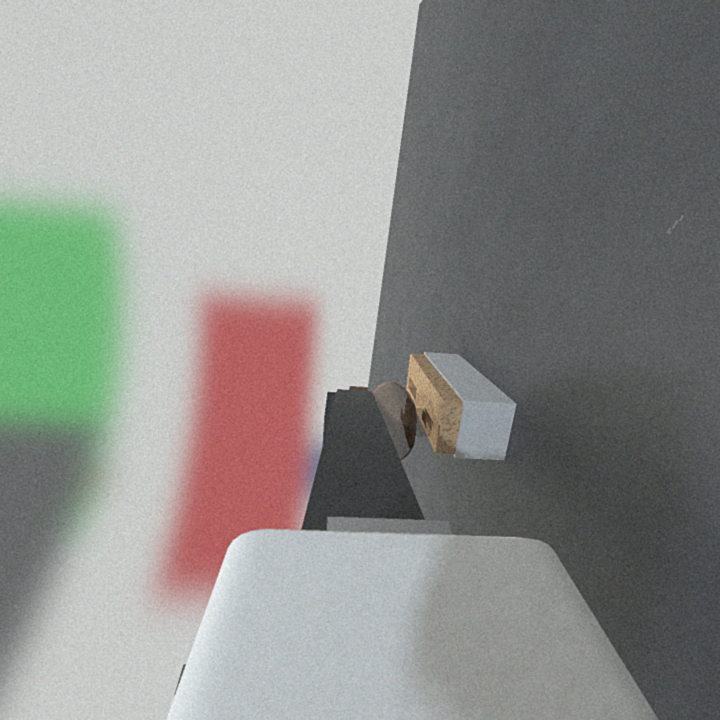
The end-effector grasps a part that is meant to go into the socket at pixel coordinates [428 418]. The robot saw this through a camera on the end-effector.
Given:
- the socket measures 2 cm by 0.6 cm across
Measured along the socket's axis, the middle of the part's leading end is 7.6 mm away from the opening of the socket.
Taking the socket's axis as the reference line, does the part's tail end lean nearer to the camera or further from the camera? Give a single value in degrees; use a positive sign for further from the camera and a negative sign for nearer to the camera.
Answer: 0
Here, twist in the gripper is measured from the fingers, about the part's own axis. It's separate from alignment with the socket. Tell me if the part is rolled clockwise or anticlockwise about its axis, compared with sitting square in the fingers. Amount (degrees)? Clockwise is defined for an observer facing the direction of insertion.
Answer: 5° anticlockwise
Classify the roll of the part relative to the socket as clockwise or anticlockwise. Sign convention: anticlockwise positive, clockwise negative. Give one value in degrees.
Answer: 0
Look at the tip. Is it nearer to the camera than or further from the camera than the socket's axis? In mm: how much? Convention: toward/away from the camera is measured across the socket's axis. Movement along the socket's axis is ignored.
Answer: 25.4 mm nearer
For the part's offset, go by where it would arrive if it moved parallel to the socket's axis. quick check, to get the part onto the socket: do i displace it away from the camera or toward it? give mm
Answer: away from the camera, 25.4 mm
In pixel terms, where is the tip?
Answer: (426,421)
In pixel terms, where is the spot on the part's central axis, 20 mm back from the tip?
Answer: (386,419)
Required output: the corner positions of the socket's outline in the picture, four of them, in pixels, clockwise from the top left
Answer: (424,406), (433,421), (431,431), (423,415)
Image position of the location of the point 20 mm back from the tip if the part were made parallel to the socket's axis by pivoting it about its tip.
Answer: (386,419)
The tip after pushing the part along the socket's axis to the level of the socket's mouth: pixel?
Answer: (441,422)
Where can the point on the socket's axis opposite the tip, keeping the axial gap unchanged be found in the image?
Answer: (414,418)
